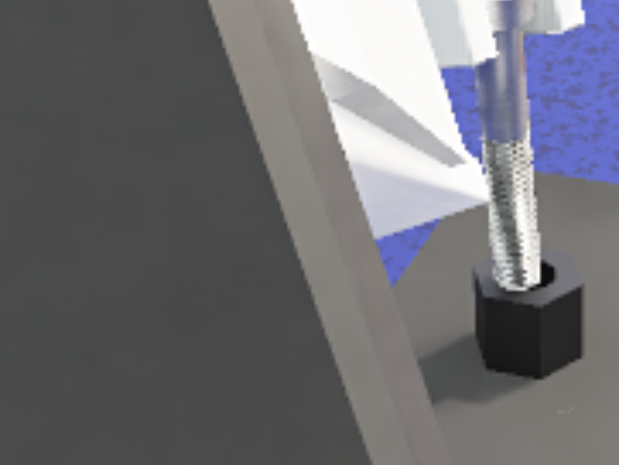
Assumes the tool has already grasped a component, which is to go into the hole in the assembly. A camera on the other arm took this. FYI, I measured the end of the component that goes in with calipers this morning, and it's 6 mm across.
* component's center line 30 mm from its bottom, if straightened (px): (514,58)
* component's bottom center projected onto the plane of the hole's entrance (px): (518,280)
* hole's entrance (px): (528,274)
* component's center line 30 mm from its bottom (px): (499,64)
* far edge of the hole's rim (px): (527,258)
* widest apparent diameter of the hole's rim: 57 px
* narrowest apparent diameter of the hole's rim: 31 px
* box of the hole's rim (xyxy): [499, 259, 556, 290]
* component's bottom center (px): (518,278)
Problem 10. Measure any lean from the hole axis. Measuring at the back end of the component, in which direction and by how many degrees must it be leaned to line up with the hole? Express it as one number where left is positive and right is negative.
-3°
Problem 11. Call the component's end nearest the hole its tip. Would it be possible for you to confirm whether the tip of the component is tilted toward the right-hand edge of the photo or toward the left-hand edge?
It is tilted toward the right-hand edge.
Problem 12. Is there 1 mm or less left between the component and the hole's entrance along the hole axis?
yes
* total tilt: 4°
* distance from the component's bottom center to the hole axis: 2 mm
